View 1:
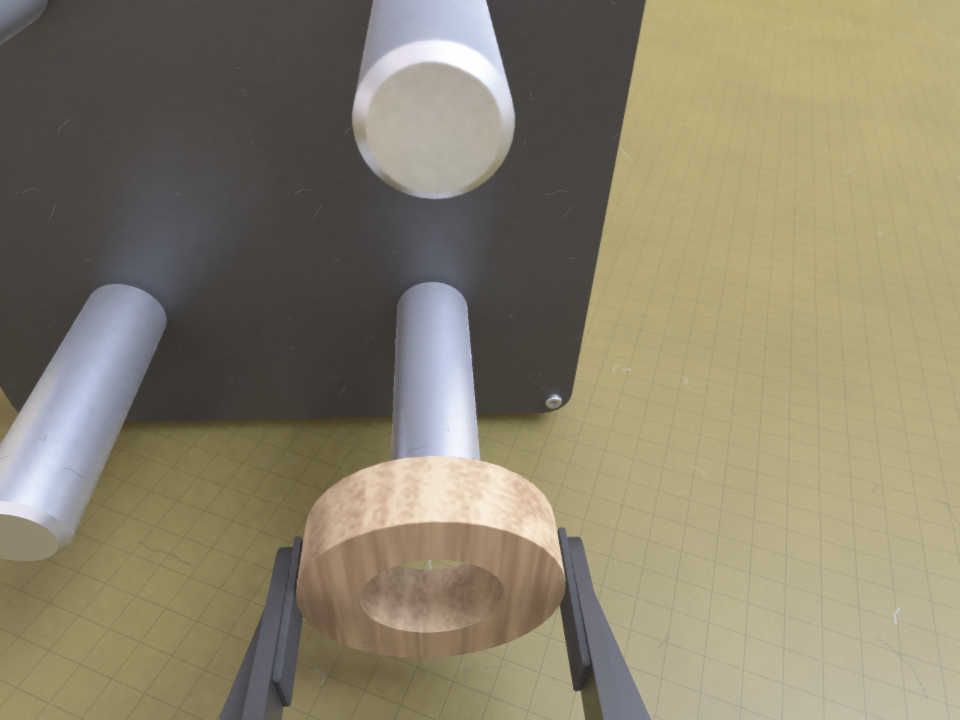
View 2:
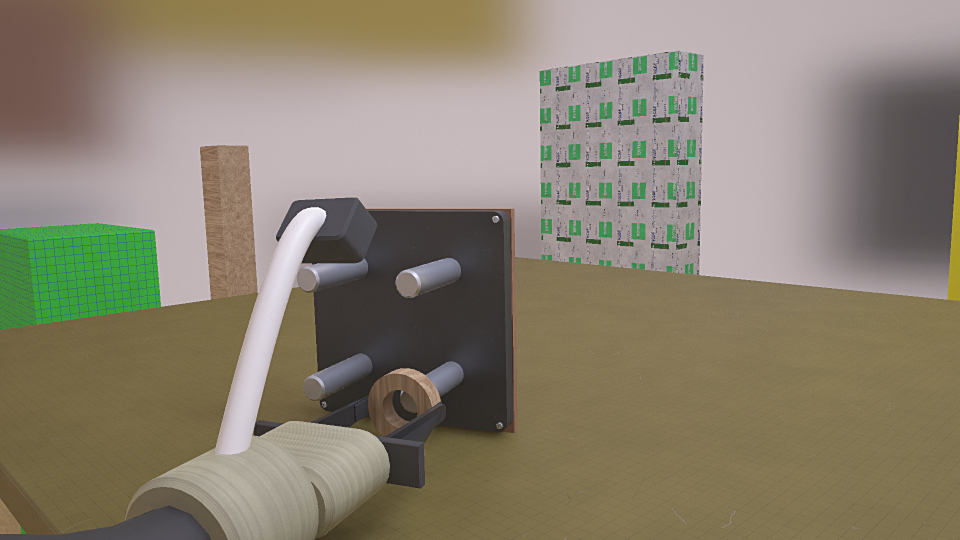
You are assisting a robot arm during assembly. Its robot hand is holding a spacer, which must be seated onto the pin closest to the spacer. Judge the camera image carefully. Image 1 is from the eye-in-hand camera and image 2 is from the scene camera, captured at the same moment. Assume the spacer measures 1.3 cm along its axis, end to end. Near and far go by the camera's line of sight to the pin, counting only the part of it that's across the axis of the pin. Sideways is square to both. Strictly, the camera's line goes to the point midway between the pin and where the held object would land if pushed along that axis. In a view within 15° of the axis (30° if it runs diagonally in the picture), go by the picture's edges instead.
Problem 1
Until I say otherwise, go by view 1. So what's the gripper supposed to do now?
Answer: It's lined up and straight, so slide it straight on.
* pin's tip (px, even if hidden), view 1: (436, 524)
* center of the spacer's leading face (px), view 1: (432, 534)
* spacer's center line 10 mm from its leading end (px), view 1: (432, 582)
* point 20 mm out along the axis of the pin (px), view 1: (439, 627)
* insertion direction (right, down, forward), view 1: [-0.07, -0.67, 0.74]
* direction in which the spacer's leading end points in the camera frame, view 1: [-0.07, -0.67, 0.74]
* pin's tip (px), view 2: (411, 400)
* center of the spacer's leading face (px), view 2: (409, 403)
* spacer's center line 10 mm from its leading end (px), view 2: (401, 407)
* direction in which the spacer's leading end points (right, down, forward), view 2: [0.38, -0.14, 0.92]
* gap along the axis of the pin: 1.0 mm
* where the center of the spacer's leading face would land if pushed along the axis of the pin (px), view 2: (409, 402)
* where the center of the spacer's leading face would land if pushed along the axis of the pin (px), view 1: (431, 529)
